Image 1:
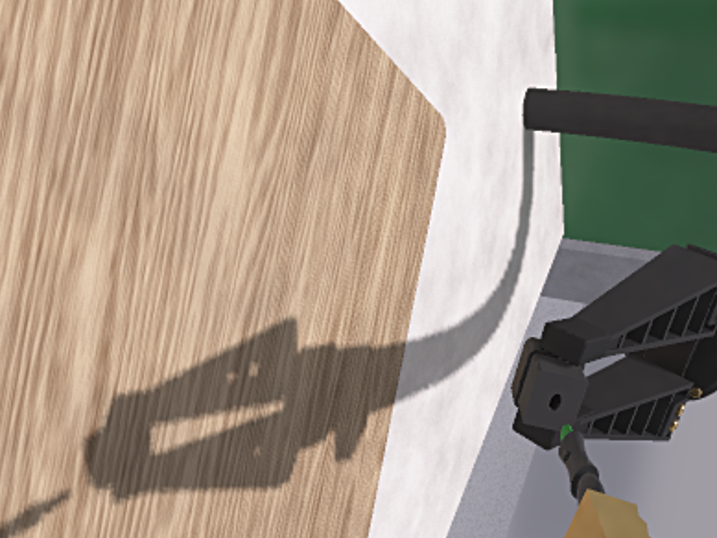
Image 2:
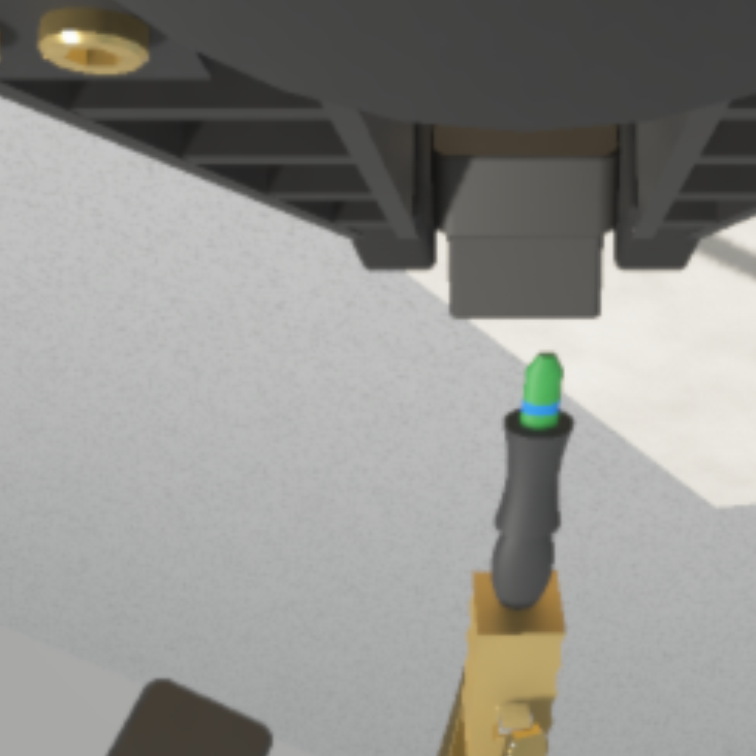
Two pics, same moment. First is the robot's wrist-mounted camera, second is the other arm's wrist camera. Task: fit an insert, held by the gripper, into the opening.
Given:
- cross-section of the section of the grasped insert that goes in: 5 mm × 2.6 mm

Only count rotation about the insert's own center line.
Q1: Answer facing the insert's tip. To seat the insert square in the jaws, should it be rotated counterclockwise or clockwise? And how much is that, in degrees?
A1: 13° counterclockwise
